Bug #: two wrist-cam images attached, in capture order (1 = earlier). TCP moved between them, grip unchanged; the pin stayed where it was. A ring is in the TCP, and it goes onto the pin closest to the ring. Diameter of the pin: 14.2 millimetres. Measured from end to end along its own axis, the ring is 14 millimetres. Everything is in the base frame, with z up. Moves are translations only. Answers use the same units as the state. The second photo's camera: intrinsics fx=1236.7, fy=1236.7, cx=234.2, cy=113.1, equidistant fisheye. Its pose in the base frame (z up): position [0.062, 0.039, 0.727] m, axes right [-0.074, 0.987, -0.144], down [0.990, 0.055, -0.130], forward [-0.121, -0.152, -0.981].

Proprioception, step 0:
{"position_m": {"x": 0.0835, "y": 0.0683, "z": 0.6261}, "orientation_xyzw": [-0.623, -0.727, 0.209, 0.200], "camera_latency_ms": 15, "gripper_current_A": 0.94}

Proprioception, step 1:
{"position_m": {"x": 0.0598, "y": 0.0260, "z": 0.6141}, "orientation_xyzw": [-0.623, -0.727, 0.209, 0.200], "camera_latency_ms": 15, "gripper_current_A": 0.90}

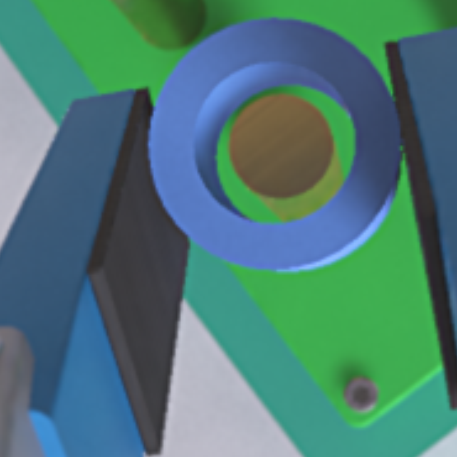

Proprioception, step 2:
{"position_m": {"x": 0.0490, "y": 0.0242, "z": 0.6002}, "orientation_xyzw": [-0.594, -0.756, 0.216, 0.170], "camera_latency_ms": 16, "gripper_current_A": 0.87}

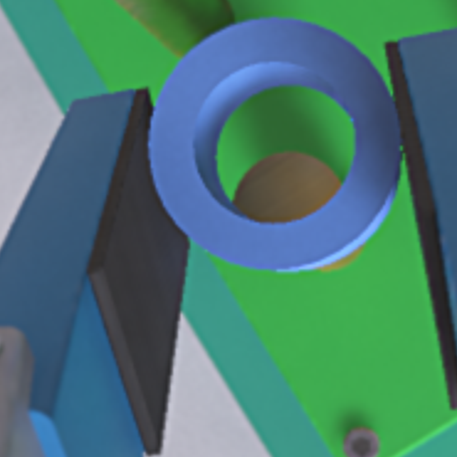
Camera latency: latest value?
16 ms

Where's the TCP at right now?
{"x": 0.0490, "y": 0.0242, "z": 0.6002}

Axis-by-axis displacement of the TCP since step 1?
{"x": -0.0108, "y": -0.0018, "z": -0.0139}

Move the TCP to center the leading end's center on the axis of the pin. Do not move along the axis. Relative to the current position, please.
{"x": 0.0047, "y": -0.0016, "z": 0.0000}
